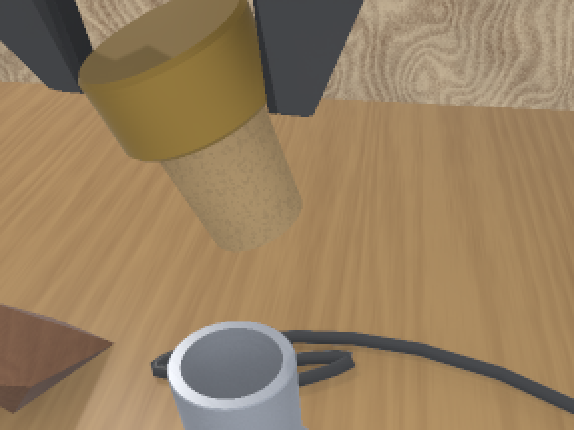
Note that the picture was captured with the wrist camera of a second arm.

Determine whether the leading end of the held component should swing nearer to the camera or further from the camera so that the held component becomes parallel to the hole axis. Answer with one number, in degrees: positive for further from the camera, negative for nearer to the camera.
0
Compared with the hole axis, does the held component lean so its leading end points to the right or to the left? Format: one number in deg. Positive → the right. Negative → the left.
19
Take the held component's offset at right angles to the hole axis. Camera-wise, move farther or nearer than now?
Nearer
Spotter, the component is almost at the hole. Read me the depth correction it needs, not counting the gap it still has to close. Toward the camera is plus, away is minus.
+21 mm
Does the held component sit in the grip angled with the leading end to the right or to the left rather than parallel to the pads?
Right
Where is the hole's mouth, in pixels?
(232, 361)
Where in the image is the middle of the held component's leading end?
(257, 218)
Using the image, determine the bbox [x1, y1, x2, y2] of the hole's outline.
[180, 328, 282, 399]
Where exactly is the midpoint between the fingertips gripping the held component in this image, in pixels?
(184, 97)
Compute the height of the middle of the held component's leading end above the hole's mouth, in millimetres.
27 mm
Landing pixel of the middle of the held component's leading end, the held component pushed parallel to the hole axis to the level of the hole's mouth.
(268, 304)
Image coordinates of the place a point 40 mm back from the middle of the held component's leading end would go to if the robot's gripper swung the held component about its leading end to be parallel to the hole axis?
(234, 32)
